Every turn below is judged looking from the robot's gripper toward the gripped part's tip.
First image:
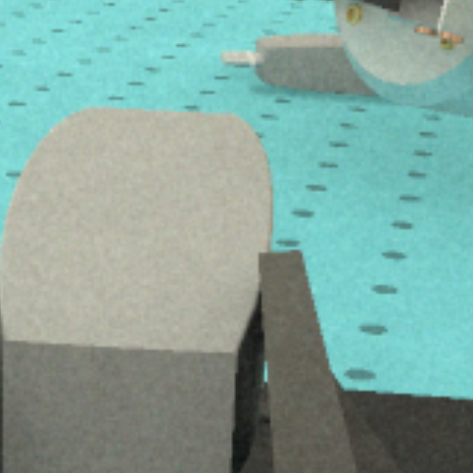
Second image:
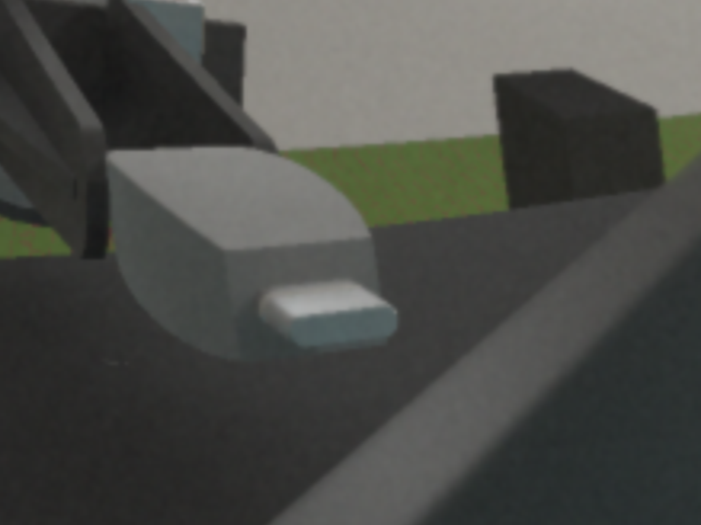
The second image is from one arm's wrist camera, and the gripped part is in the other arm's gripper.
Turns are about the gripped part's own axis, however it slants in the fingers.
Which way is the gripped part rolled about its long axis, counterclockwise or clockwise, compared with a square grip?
clockwise
